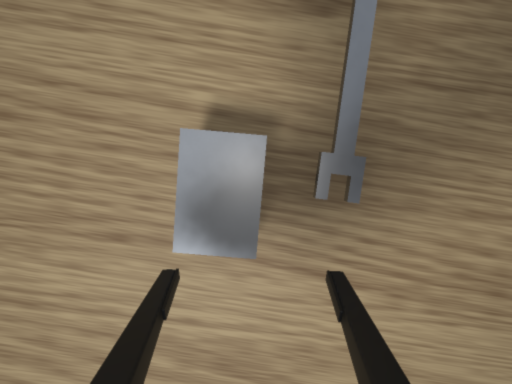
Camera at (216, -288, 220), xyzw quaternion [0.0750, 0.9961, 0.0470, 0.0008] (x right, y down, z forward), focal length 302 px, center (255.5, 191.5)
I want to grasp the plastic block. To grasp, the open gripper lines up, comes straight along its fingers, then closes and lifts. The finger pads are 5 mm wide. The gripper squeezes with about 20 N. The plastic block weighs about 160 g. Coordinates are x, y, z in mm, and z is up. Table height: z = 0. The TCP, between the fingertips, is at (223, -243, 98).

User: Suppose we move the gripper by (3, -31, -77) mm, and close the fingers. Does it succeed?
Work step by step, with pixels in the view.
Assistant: Open fingertips: (196, 186) and (288, 187)
Their height above the table: 21 mm
Way in: a finger hits the plastic block at (182, 217).
Answer: No.
